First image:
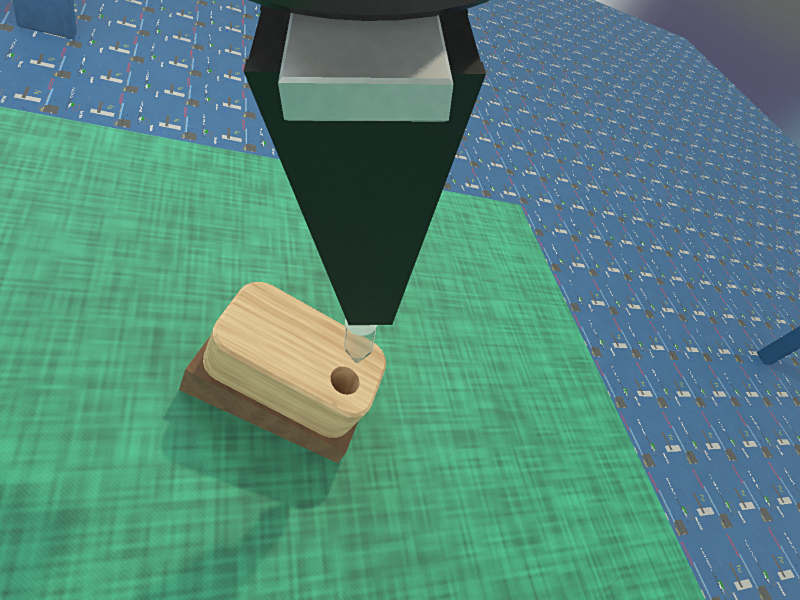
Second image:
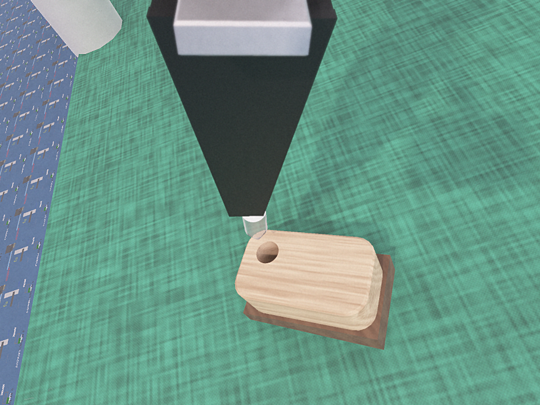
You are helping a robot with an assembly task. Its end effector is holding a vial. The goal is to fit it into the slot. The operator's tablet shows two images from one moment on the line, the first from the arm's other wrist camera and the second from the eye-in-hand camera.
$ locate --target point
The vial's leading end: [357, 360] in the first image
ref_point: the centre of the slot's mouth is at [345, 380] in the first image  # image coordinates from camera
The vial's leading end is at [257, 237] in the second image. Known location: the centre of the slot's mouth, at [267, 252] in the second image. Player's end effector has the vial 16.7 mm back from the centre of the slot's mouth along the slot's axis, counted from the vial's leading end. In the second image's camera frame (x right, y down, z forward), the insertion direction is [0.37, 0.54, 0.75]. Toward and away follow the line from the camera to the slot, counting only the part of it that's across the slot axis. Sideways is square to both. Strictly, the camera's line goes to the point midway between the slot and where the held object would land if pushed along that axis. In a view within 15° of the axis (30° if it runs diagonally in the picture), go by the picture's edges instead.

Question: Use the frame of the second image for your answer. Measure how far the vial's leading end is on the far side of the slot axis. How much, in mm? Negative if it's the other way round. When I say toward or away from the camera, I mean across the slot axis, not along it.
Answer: -1.0

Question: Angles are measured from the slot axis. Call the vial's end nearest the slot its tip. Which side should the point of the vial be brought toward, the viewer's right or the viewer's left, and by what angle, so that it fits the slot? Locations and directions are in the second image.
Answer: The viewer's right, 15°

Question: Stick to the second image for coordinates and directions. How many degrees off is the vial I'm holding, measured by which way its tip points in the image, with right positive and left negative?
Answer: -15°

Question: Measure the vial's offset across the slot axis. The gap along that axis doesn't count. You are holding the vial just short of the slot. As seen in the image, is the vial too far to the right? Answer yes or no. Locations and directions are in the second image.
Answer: Yes

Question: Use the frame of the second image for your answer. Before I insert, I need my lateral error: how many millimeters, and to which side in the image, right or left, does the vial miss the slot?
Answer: 1.1 mm, right

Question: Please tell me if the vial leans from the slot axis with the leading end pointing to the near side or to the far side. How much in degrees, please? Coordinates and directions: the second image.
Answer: Far side, 13°

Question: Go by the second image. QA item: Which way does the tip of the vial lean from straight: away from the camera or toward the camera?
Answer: The tip leans 13° away from the camera.

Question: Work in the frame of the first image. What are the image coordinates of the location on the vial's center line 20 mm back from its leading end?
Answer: [360, 330]

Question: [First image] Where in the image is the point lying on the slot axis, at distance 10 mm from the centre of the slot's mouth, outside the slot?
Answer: [354, 369]

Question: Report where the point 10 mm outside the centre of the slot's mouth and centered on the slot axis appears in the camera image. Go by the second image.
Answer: [260, 243]

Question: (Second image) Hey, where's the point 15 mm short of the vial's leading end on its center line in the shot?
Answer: [255, 222]

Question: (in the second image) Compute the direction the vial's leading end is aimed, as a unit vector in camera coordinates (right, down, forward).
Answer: [0.05, 0.57, 0.82]

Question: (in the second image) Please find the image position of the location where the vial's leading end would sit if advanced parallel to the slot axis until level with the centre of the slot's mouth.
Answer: [269, 252]

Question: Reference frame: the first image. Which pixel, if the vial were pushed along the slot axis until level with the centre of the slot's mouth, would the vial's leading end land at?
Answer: [341, 379]

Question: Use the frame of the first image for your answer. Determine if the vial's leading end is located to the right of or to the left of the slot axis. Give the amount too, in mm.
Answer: Left, 1.3 mm
